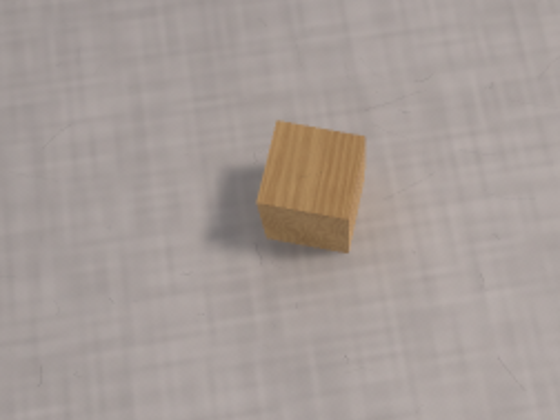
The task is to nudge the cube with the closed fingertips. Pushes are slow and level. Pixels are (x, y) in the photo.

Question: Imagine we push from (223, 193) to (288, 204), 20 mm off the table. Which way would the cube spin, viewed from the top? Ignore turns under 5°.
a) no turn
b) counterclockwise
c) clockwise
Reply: b
